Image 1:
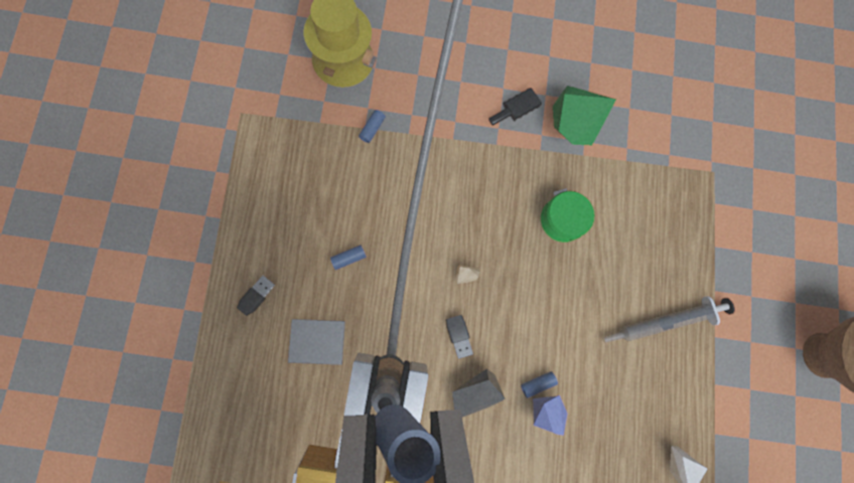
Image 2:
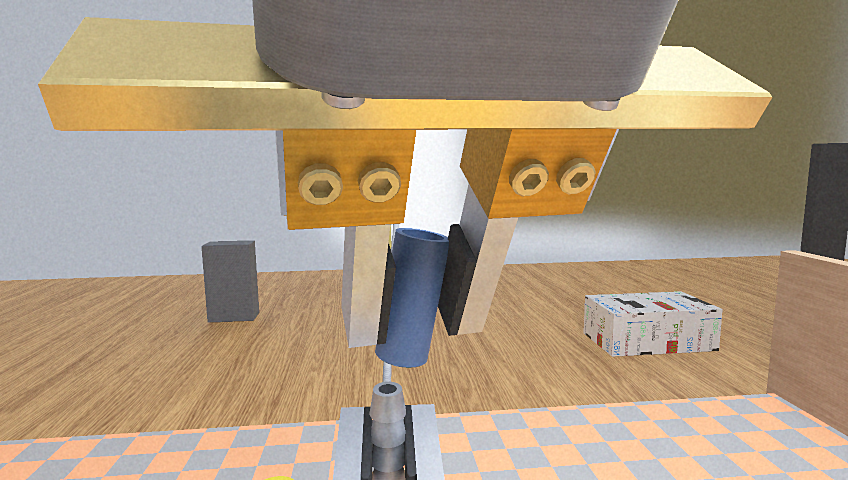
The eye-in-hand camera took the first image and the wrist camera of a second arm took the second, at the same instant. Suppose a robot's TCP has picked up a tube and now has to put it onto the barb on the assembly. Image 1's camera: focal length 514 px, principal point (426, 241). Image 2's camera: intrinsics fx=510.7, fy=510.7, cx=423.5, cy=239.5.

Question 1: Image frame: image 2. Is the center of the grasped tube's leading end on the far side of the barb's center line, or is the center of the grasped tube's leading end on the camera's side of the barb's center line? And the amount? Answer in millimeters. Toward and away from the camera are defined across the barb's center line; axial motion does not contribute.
3.0 mm to the camera's side
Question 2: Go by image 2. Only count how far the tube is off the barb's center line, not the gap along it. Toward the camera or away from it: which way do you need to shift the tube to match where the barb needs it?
Away
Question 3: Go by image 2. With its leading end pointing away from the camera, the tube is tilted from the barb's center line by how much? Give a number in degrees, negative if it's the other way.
-2
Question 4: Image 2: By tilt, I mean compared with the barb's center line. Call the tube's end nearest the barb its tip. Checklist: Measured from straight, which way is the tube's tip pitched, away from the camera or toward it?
The tip is pitched 2° toward the camera.
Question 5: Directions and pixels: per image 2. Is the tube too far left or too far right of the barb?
right
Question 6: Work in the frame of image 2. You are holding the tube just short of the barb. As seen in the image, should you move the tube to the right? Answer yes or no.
No
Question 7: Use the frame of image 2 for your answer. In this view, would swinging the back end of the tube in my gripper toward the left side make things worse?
No
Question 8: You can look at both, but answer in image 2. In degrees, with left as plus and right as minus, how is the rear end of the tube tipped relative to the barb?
-10°
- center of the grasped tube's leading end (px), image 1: (393, 426)
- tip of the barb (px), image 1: (385, 404)
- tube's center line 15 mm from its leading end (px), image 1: (404, 443)
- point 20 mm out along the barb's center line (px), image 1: (382, 423)
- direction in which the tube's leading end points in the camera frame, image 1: [-0.23, 0.10, 0.97]
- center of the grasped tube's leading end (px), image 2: (401, 356)
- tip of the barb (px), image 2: (387, 388)
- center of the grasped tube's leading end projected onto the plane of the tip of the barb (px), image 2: (401, 396)
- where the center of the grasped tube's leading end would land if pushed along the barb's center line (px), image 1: (393, 417)
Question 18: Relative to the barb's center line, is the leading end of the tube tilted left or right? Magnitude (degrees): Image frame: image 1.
10° left
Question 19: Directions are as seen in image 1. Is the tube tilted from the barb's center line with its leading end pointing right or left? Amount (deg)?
10° left
